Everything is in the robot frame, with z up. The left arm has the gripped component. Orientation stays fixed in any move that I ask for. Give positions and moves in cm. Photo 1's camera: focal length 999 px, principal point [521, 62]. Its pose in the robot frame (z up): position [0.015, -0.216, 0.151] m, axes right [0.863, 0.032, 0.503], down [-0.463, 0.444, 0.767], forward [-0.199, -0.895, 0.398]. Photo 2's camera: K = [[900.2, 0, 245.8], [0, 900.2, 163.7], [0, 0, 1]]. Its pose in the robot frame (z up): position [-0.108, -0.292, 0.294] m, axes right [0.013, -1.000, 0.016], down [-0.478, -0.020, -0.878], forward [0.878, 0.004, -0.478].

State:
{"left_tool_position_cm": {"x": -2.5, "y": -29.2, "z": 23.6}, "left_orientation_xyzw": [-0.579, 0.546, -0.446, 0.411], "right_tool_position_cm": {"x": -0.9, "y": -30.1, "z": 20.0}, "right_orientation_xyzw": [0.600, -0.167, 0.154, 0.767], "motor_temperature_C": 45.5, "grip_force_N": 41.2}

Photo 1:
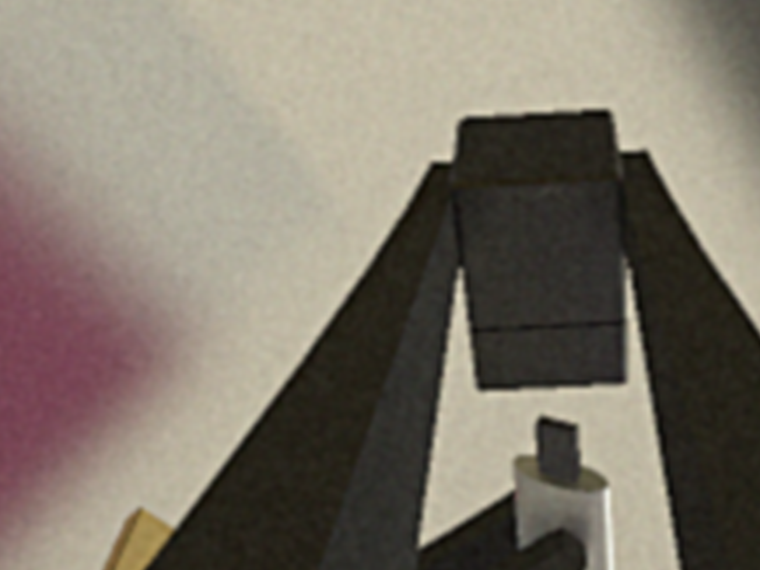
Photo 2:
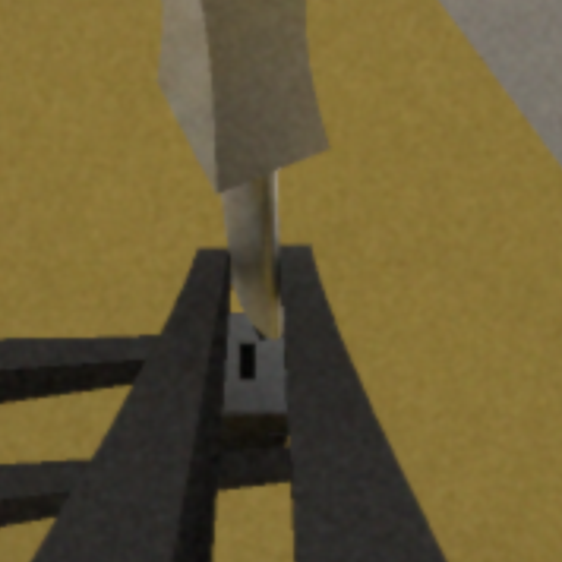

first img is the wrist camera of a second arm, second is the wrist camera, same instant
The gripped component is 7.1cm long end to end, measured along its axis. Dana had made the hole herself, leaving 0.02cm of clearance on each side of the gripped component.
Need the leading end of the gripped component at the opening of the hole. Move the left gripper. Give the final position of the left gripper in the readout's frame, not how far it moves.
{"x": -2.0, "y": -29.1, "z": 22.6}
